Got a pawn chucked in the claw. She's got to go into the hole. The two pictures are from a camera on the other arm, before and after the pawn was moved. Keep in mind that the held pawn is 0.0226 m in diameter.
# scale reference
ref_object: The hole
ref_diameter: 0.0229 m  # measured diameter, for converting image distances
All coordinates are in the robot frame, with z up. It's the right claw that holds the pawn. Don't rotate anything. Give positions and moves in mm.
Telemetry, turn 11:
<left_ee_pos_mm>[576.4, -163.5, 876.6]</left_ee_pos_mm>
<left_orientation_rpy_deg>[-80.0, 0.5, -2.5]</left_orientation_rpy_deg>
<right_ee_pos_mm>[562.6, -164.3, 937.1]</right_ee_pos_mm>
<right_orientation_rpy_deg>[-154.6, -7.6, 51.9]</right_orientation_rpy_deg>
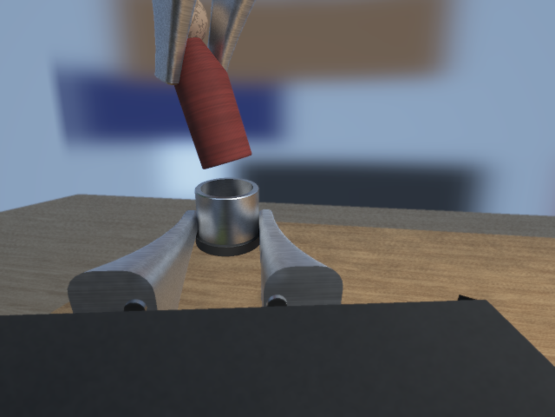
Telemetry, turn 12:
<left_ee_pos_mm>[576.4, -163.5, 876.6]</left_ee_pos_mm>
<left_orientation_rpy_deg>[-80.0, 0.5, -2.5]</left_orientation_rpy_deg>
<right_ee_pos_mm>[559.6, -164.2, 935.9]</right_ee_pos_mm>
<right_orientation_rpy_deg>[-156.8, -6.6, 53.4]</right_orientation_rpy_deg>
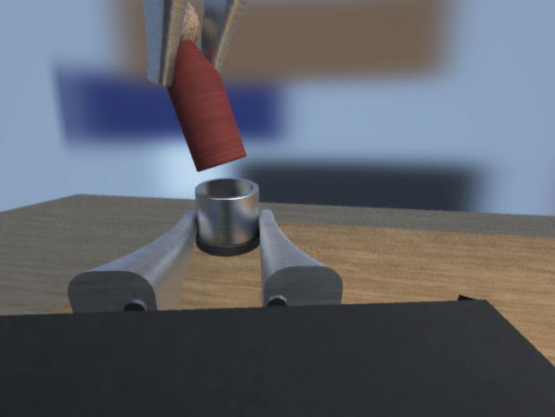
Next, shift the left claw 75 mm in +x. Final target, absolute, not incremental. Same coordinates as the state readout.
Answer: [651.4, -163.5, 876.6]
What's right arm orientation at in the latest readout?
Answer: [-156.8, -6.6, 53.4]
